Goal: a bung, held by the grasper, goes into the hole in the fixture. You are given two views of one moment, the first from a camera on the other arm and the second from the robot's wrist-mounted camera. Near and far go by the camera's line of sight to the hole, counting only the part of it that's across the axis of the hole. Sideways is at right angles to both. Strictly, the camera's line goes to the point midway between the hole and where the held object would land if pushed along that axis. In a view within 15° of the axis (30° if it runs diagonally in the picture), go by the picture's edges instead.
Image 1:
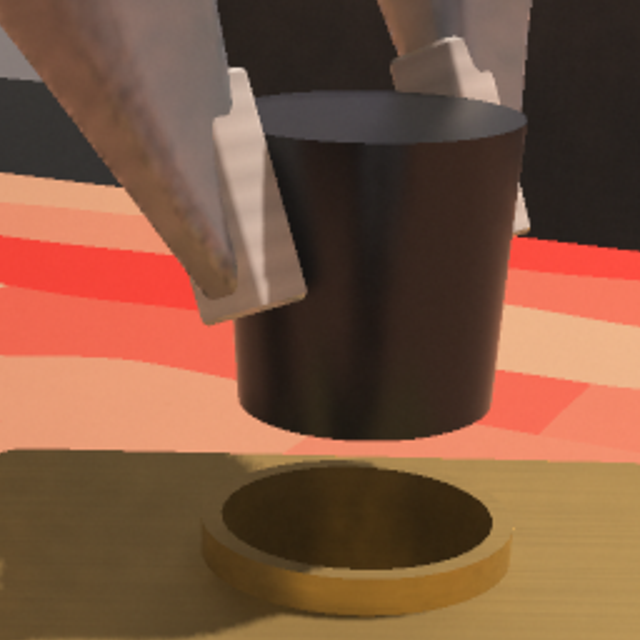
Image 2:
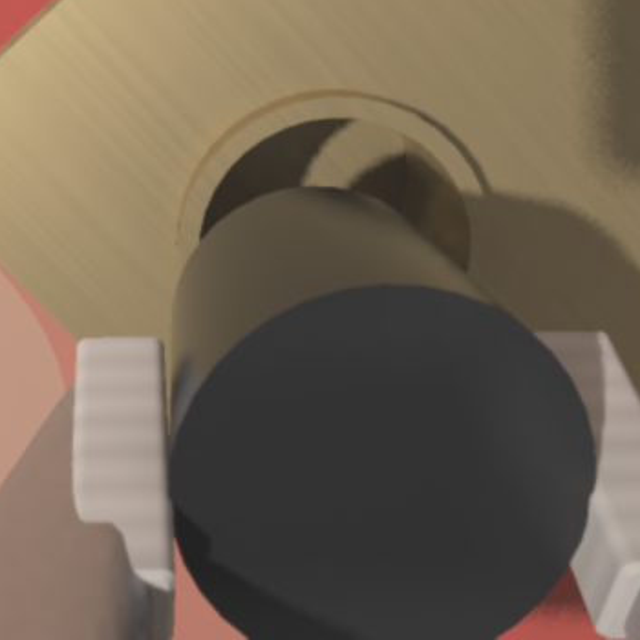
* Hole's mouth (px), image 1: (357, 514)
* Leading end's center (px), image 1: (364, 396)
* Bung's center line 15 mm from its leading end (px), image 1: (368, 260)
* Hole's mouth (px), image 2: (334, 250)
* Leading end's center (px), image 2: (311, 320)
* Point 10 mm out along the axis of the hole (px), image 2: (351, 284)
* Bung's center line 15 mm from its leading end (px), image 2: (341, 391)
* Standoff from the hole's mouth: 11.7 mm
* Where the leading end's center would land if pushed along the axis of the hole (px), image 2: (295, 277)
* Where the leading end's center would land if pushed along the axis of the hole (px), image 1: (359, 496)
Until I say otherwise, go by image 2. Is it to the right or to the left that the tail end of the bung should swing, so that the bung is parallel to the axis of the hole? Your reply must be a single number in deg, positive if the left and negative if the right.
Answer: 1.4
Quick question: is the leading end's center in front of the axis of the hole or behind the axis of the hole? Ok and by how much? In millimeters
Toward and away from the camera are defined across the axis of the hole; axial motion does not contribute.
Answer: Behind, 1.2 mm
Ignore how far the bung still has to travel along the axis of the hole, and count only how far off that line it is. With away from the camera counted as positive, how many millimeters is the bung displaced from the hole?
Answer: 1.2 mm
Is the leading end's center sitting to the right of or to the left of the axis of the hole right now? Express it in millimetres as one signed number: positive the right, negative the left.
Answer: -5.1
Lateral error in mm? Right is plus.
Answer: -5.1 mm
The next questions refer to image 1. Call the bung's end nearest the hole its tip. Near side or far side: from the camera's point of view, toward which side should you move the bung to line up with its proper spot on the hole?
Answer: Near side
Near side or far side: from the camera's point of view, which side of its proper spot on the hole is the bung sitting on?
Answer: Far side
